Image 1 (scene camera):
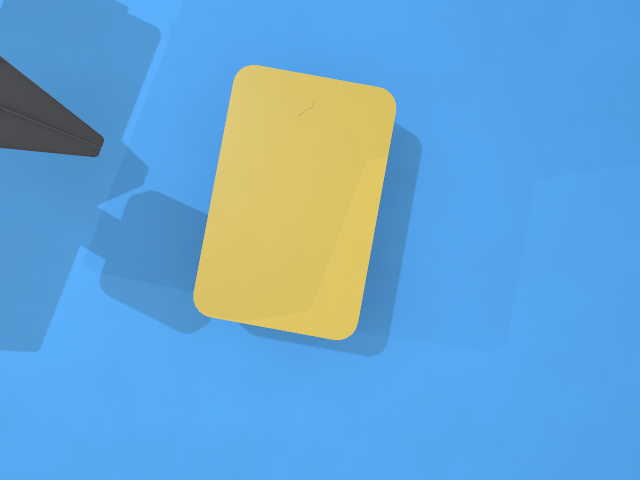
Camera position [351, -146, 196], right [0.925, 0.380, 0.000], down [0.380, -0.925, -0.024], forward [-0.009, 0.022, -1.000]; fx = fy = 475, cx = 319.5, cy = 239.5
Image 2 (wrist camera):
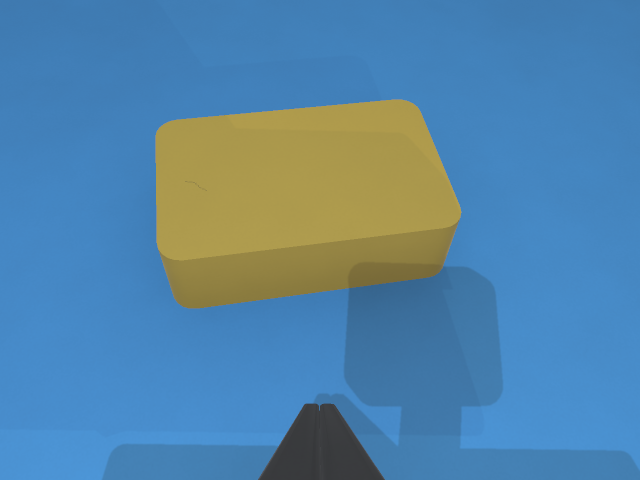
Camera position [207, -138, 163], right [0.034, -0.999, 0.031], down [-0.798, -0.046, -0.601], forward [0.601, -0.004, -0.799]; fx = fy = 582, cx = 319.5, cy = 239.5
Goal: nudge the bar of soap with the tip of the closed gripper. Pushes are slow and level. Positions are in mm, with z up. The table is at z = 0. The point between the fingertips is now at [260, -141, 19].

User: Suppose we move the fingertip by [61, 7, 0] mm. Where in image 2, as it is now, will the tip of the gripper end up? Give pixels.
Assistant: [302, 224]

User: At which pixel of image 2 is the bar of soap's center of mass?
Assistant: [301, 197]

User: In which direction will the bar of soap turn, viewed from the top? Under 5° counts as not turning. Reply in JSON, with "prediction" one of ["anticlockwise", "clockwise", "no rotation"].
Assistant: {"prediction": "no rotation"}

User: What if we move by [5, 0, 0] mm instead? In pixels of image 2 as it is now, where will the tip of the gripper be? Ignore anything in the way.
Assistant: [319, 394]

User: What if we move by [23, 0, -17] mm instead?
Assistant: [320, 359]

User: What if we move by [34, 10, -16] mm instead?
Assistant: [287, 324]

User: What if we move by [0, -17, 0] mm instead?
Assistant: [384, 416]

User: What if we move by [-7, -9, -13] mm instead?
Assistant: [350, 458]
